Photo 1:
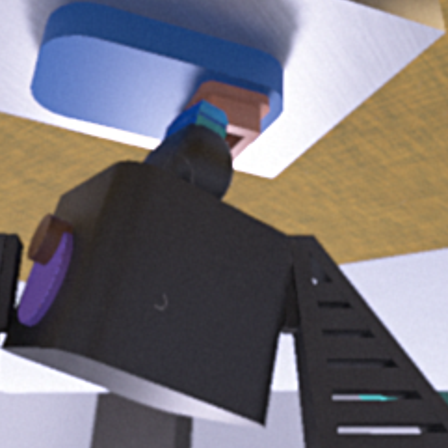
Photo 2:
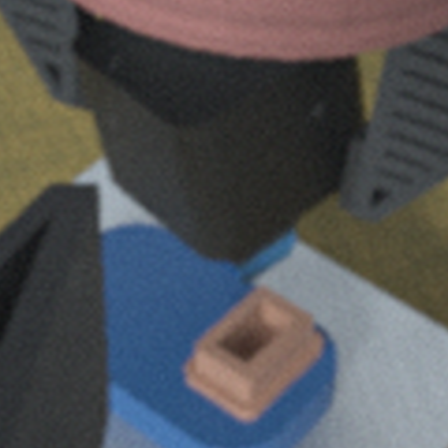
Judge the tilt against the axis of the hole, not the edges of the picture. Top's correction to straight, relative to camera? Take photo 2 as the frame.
2° toward the camera.

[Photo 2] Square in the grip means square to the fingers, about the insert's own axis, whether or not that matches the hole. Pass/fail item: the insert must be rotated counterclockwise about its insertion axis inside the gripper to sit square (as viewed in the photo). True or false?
True

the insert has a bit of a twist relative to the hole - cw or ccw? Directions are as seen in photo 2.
cw

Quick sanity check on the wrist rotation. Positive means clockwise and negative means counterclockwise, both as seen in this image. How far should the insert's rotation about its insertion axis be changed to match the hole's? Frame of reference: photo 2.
-12°

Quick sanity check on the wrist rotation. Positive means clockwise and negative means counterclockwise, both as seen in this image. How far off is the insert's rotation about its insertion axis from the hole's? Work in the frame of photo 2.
12°

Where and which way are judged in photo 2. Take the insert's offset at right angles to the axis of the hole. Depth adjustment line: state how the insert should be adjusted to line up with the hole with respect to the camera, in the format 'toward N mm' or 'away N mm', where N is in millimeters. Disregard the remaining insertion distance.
toward 16.6 mm

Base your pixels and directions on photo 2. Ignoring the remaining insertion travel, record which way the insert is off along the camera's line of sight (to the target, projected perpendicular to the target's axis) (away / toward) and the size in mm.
Away, 16.6 mm

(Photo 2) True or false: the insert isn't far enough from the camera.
False

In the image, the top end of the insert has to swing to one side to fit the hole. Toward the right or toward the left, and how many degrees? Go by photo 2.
Toward the right, 10°

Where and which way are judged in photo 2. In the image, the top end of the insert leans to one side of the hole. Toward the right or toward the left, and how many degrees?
Toward the left, 10°
